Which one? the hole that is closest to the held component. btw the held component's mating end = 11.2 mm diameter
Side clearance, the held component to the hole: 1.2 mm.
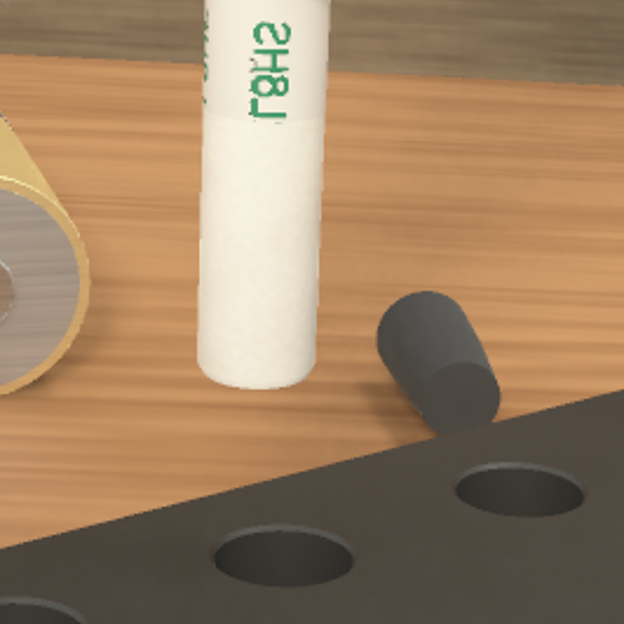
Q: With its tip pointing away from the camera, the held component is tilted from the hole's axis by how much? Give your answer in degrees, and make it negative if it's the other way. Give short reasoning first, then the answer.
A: If it were straight, the held component would be seen about 69° from end-on
It's seen about 69° from end-on
Its tail end leans 69 - 69 = 0°
Answer: 0
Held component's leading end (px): (255, 369)
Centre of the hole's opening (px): (283, 555)
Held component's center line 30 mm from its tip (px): (265, 64)
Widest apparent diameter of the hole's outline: 139 px
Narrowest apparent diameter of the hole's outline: 58 px
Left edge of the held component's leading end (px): (202, 368)
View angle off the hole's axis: 65°
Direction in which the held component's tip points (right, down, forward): [-0.07, 0.95, 0.32]
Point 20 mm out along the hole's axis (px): (291, 364)
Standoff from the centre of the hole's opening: 19.6 mm
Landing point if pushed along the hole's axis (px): (249, 556)
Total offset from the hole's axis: 3.4 mm
